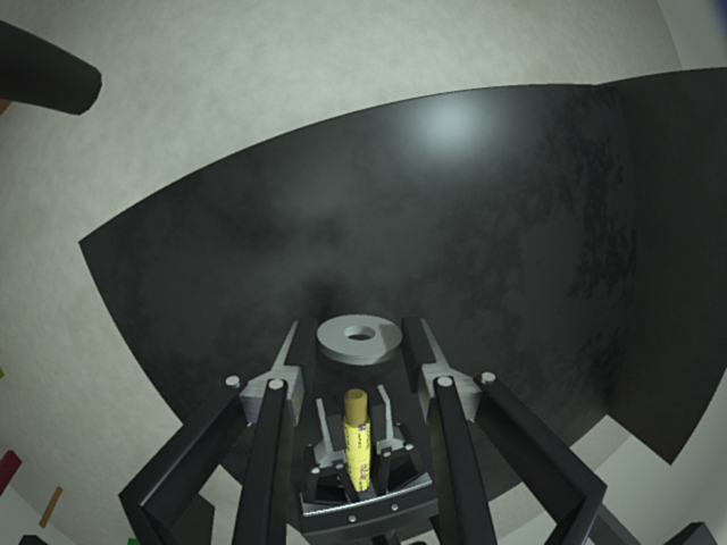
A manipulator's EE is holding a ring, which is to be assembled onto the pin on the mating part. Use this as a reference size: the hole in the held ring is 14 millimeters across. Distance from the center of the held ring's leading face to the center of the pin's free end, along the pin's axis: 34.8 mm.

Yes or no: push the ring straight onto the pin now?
No. Tilt the ring's back end 3° left and 4° toward the camera, pivoting on its leading end. Shift the ring 2.6 mm left and 1.3 mm away from the camera. Then push it straight on.
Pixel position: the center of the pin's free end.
(355,393)
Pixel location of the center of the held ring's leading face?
(359,341)
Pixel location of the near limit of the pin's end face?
(355,399)
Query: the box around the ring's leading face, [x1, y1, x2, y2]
[317, 322, 401, 365]
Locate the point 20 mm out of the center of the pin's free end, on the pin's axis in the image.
(354,364)
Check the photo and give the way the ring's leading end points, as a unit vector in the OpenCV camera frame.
[-0.03, 0.96, 0.29]
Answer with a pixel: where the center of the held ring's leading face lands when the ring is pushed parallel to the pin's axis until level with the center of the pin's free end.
(360,395)
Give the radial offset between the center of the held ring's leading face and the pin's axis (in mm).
2.9
